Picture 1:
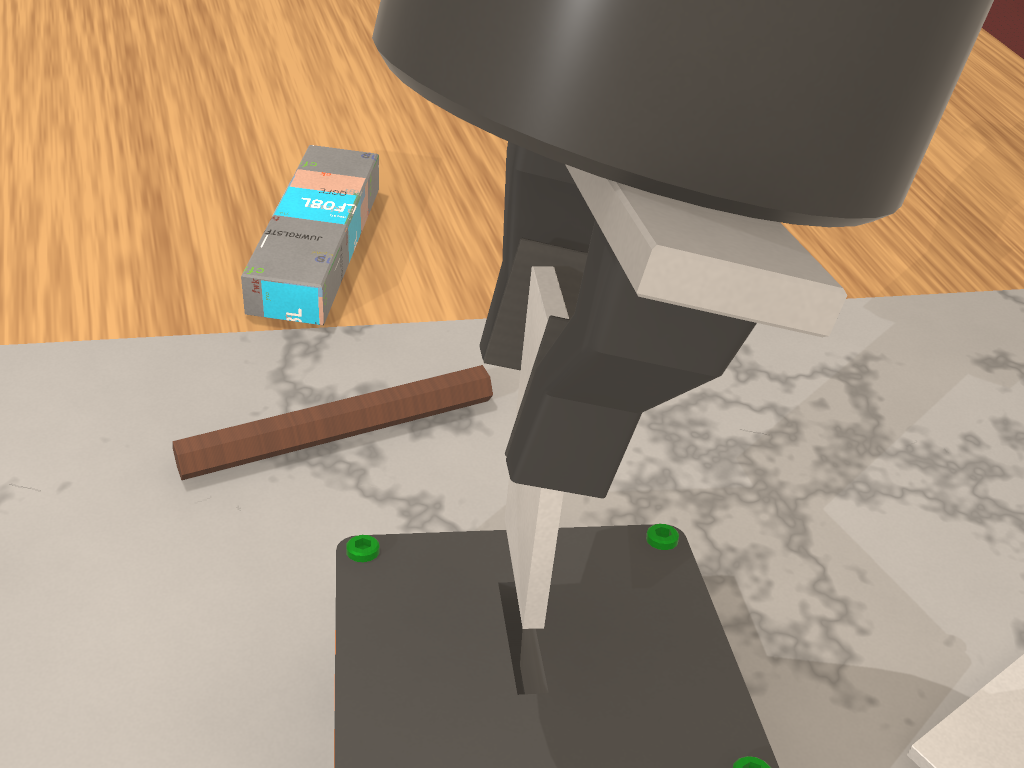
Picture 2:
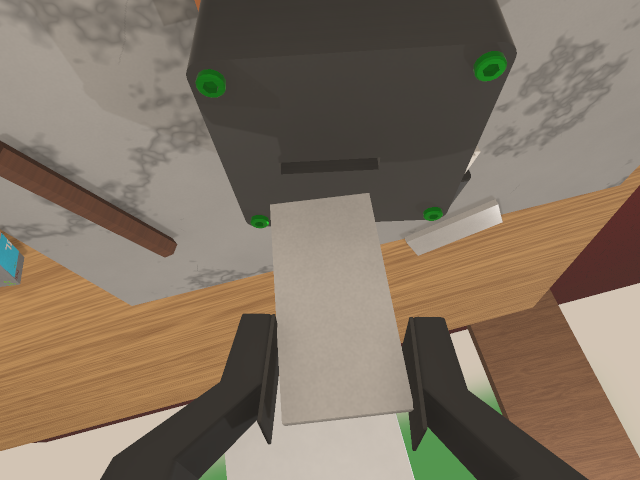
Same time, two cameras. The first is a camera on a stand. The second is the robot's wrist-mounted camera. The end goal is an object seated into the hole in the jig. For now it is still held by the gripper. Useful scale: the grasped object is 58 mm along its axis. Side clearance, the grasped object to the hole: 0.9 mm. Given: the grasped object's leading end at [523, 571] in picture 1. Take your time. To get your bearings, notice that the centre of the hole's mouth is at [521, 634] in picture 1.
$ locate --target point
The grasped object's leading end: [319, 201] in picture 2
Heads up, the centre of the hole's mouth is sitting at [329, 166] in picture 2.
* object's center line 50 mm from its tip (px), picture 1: [550, 350]
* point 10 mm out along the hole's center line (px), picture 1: [524, 594]
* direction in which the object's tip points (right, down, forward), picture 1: [-0.08, 0.81, 0.58]
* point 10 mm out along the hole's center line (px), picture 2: [330, 193]
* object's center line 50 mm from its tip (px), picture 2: [343, 381]
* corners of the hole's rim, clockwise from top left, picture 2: [278, 162], [380, 157], [378, 169], [280, 174]
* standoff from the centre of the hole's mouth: 0.0128 m
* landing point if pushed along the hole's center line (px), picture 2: [318, 166]
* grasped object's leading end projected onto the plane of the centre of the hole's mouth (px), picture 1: [519, 623]

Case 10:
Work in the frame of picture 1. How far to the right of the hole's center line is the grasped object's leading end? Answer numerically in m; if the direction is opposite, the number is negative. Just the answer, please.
-0.0006

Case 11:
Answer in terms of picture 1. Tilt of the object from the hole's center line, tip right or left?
left

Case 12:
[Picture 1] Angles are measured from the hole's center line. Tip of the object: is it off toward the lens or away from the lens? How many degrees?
Away from the lens, 5°

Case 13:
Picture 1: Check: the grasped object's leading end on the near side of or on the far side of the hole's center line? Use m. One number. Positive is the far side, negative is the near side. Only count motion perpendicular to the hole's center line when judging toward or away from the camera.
0.0031

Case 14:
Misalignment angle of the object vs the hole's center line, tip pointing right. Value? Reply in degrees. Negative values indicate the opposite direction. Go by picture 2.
-5

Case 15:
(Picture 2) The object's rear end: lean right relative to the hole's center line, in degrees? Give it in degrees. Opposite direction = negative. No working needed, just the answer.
5
